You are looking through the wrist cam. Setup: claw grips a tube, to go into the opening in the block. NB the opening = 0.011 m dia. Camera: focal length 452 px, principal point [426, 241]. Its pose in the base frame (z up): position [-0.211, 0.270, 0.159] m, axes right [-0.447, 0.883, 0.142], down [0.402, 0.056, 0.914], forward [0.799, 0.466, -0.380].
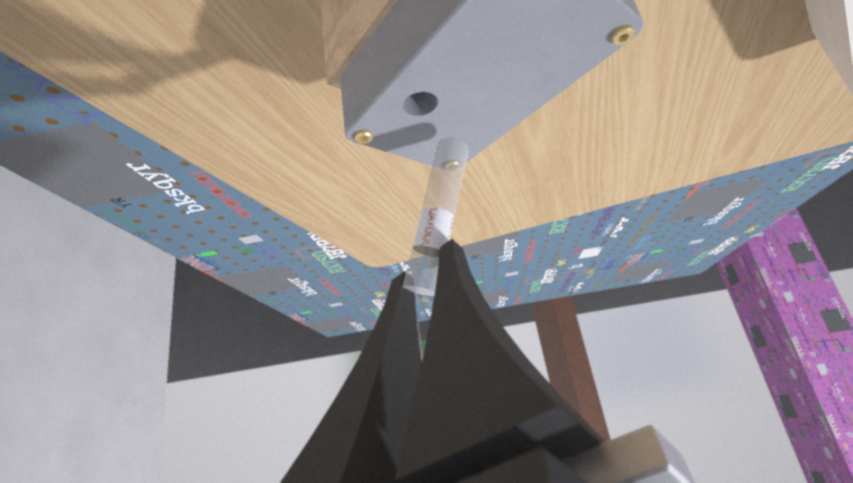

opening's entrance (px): [420, 104]
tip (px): [453, 145]
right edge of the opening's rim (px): [438, 100]
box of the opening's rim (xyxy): [402, 91, 438, 115]
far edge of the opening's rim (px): [422, 115]
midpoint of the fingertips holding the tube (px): [426, 262]
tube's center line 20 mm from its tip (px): [440, 201]
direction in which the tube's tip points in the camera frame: [0.22, -0.93, 0.30]
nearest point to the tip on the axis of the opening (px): [424, 126]
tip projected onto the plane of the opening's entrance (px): [449, 124]
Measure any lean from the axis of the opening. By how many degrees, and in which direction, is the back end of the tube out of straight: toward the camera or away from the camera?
2°, away from the camera
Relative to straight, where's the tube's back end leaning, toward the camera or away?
It's leaning away from the camera.
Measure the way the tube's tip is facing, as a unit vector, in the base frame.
[-0.23, 0.28, -0.93]
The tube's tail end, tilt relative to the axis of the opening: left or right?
left
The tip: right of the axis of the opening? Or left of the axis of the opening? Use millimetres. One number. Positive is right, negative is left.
7.8
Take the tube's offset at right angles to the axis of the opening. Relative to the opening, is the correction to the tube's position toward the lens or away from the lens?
Toward the lens
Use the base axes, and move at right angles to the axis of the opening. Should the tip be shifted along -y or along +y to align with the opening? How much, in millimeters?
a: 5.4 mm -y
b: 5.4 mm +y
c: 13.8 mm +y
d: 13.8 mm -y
d
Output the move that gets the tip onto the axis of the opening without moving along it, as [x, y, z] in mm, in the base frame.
[-6.2, -13.8, 0.0]
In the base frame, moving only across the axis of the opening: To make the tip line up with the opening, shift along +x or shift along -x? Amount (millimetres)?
6.2 mm -x
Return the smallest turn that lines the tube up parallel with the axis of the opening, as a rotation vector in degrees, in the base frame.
[-16, -14, 0]
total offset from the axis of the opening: 15.2 mm
